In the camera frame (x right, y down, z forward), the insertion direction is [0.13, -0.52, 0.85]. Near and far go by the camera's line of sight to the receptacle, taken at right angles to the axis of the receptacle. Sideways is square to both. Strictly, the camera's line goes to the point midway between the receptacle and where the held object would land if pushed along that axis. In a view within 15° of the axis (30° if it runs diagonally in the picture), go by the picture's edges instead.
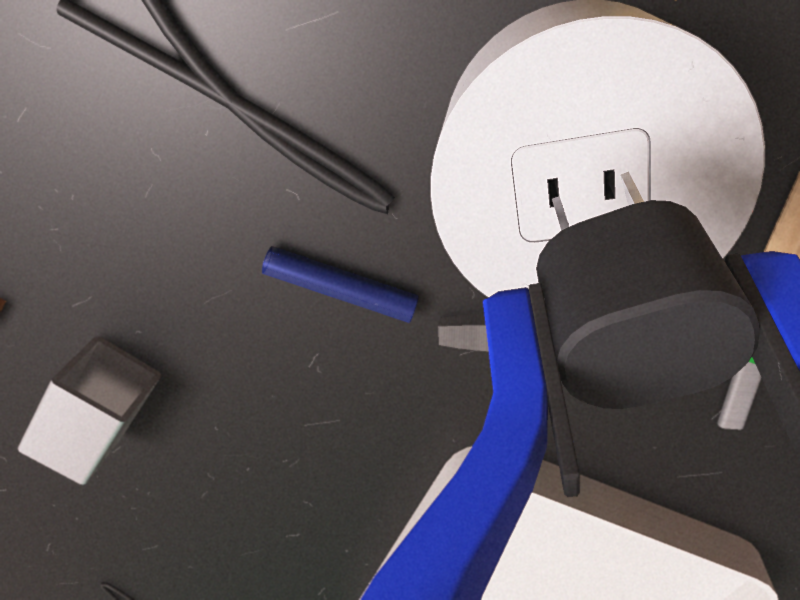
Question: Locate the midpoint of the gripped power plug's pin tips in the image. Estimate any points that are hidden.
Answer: (593, 197)
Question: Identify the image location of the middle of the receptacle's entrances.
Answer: (581, 189)
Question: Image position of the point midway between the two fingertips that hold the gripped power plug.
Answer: (629, 281)
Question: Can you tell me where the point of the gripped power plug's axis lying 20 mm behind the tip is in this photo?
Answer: (618, 262)
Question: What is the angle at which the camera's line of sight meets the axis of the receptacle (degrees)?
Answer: 22
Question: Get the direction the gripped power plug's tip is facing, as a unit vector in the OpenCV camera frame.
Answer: [0.03, -0.66, 0.75]
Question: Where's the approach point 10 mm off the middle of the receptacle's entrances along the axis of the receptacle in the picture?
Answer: (586, 205)
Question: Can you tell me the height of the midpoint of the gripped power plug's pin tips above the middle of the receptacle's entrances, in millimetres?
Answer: 28
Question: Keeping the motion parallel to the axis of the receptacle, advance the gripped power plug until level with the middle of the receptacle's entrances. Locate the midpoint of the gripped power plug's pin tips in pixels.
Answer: (576, 152)
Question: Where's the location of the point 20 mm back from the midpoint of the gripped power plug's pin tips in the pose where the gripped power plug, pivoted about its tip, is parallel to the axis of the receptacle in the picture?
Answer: (610, 244)
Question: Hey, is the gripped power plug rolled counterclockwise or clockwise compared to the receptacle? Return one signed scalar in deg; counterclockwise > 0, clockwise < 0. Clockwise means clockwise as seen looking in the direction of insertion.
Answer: 12
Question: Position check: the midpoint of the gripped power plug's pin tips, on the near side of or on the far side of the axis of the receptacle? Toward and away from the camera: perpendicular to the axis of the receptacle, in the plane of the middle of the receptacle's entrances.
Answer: Near side
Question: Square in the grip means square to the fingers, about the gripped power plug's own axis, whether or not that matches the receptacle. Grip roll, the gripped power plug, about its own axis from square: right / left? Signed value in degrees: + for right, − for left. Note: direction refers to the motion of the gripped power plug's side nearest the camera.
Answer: -12
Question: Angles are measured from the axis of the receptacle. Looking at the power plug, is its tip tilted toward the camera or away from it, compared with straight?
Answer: toward
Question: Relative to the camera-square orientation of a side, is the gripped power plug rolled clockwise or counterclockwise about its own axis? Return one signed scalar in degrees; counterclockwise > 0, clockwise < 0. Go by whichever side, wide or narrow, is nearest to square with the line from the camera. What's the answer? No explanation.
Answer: -4
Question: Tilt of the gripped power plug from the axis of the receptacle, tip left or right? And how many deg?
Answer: 1 degree left
